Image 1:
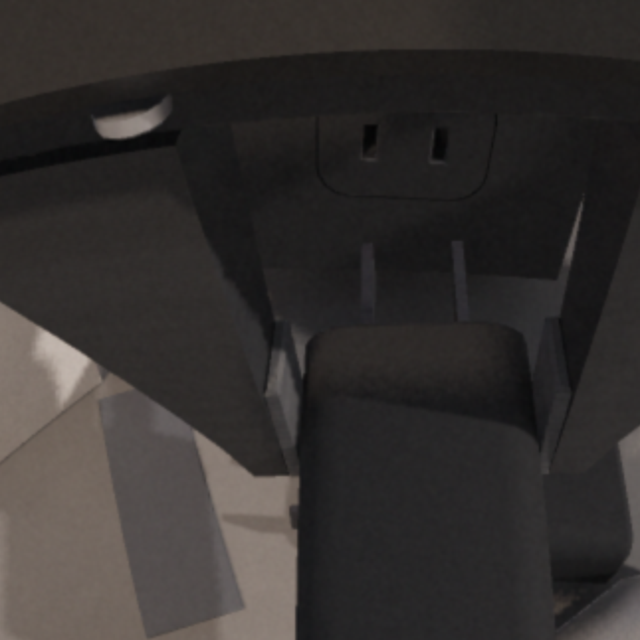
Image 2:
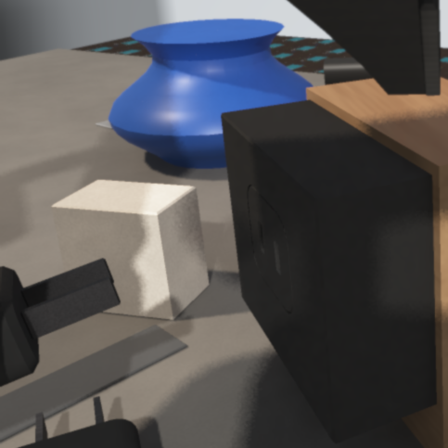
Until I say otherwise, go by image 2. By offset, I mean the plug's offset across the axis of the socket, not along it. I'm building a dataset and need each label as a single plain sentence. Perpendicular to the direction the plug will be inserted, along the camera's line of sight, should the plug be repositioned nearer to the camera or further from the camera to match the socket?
It should be repositioned further from the camera.

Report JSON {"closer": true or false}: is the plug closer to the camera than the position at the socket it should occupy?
{"closer": true}

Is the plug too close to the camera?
Yes.

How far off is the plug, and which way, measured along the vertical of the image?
1.1 mm toward the top

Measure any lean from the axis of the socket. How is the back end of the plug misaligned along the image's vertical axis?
Tilted down

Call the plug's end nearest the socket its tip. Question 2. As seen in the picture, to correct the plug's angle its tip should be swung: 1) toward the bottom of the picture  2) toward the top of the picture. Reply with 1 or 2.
1

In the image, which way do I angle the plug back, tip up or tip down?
Tip down

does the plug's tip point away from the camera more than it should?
no

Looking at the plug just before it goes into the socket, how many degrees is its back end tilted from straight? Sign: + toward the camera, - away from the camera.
-4°
